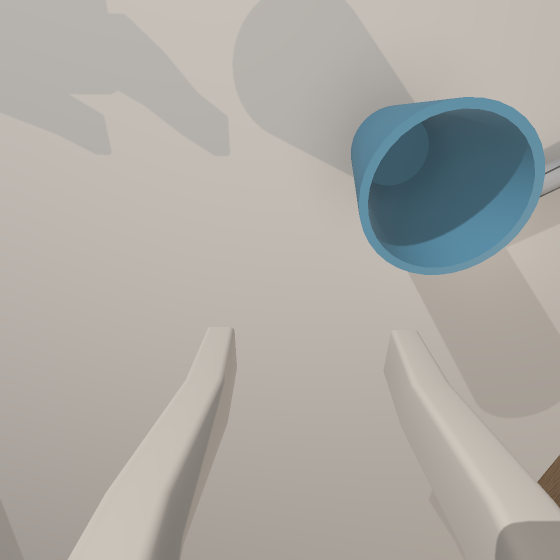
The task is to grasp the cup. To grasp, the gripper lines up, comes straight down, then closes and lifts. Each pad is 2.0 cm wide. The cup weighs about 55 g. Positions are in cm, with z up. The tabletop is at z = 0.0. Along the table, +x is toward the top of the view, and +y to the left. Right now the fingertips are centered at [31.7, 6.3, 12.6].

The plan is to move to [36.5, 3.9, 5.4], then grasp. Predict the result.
It's held firmly, and lifts cleanly.

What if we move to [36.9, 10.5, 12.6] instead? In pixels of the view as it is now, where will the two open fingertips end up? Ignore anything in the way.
[79, 211] and [264, 214]

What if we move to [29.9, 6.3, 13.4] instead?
[236, 403] and [384, 405]
